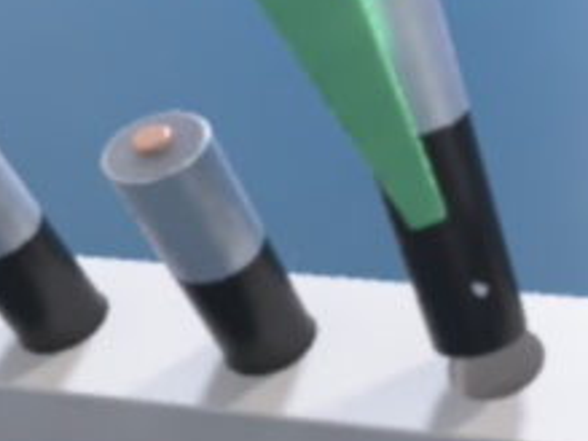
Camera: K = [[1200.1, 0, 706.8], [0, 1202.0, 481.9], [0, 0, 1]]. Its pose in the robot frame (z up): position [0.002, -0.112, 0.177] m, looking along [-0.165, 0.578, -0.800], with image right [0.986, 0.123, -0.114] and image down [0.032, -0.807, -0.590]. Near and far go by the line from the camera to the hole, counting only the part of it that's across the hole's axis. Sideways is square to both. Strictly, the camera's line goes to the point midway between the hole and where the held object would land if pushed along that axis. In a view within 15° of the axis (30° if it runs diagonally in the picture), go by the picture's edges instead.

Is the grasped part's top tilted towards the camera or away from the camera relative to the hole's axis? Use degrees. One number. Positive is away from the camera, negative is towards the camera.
17
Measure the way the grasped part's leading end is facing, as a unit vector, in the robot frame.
[0.08, -0.29, -0.95]
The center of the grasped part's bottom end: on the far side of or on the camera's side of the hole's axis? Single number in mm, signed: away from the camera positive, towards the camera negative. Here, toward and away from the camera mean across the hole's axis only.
0.3
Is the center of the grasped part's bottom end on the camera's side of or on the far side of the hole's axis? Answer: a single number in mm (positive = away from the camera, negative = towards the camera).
0.3
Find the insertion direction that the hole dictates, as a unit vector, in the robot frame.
[0.00, 0.00, -1.00]
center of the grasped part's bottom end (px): [480, 335]
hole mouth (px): [496, 362]
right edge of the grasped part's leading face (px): [528, 321]
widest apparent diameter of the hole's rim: 102 px
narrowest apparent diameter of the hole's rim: 72 px
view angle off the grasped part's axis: 63°
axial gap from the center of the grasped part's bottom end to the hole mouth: 5.9 mm
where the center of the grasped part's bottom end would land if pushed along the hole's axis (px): [491, 362]
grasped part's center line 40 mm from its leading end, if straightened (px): [390, 100]
